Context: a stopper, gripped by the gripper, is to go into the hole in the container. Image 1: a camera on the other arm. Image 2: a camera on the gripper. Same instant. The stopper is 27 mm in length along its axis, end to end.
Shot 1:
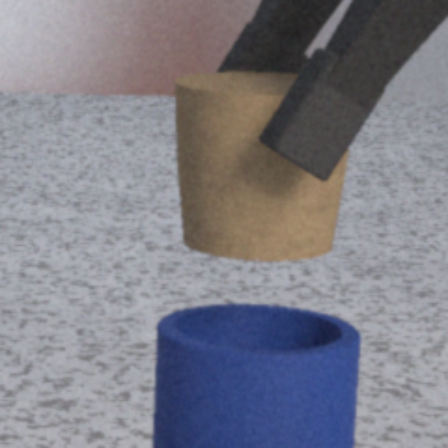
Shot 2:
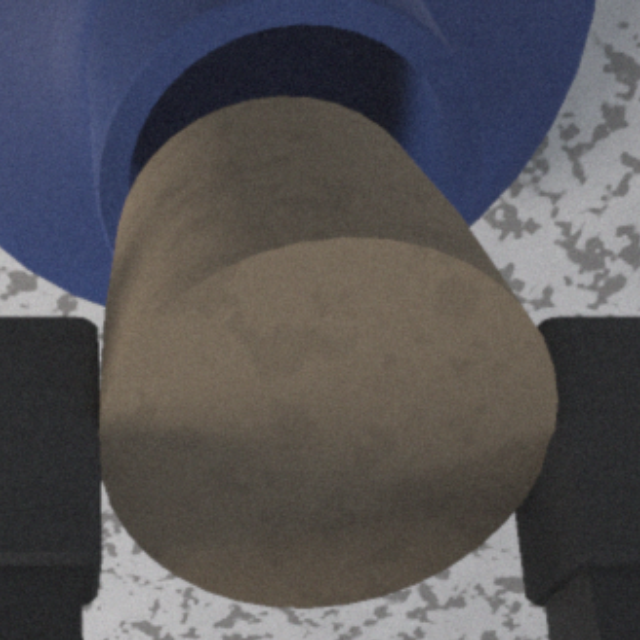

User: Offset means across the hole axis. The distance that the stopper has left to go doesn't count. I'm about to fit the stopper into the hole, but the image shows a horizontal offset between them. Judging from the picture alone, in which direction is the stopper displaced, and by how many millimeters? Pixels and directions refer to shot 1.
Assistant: Left, 1 mm.
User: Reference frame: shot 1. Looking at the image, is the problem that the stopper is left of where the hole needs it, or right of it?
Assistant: It's left of it.
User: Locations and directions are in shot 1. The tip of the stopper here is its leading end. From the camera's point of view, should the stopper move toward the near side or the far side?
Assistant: Toward the far side.
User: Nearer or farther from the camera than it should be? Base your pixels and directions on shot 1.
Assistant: nearer
